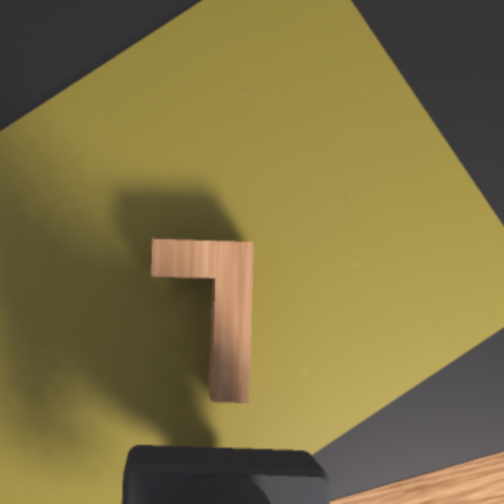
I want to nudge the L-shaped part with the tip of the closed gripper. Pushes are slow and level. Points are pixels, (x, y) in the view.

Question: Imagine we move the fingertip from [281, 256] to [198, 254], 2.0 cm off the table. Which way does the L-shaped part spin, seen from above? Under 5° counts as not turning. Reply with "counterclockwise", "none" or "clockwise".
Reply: counterclockwise

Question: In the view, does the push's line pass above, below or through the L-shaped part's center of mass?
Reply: Above it

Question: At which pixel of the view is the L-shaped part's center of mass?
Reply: [216, 302]
